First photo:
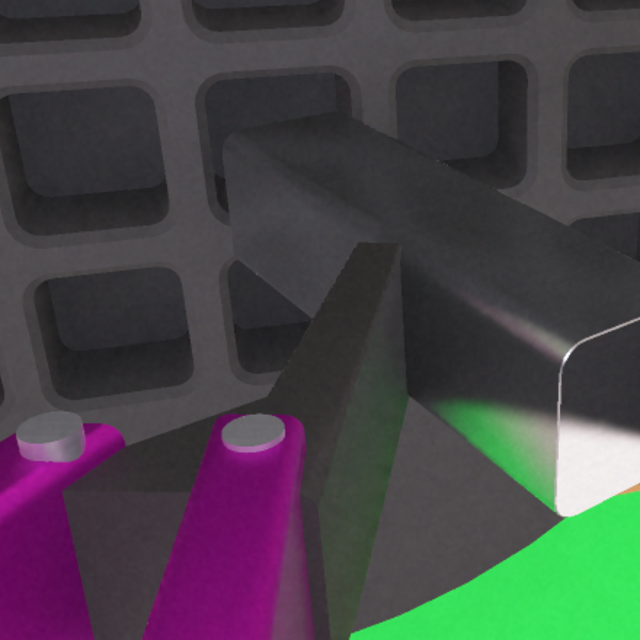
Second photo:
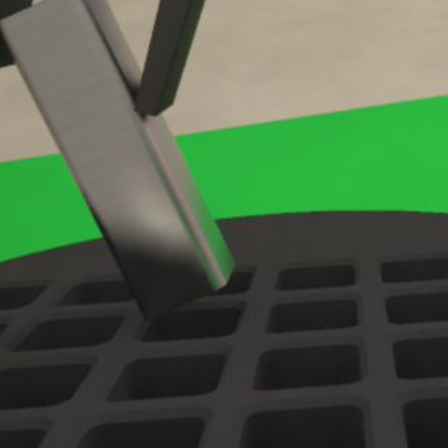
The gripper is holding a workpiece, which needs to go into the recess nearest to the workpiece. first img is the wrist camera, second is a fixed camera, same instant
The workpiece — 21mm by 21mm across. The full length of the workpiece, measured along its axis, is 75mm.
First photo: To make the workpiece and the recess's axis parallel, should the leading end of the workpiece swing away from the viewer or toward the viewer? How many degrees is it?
away, 6°
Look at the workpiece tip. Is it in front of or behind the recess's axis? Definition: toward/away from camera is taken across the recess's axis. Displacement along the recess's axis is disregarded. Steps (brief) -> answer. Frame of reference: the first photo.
The first photo: leading end at [293, 187], recess at [284, 148]
The second photo: leading end at [192, 291], recess at [192, 319]
Let g be the gap along the axis, d the offset away from the first photo's camera, and s the offset to the right in the first photo
s ≈ -0.8 mm
In the first photo it looks 5.9 mm out along the axis: 0.32 g + 0.95 d + 0.01 s = 5.9
In the second photo it looks 6.8 mm out along the axis: 0.94 g + 0.34 d - 0.01 s = 6.8
Solving: g = 5.7 mm, d = 4.3 mm
=> behind
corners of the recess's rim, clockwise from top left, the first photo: [202, 83], [350, 73], [359, 206], [220, 221]
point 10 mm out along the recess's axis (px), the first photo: [292, 169]
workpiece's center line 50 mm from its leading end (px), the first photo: [491, 314]
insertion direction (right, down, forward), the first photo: [-0.31, -0.43, 0.85]
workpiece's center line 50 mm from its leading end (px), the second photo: [99, 104]
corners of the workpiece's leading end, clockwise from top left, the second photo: [162, 294], [237, 261], [225, 286], [142, 323]
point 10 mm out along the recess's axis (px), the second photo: [188, 279]
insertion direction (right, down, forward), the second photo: [0.05, 0.99, 0.16]
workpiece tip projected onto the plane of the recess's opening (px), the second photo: [194, 313]
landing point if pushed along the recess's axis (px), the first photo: [288, 174]
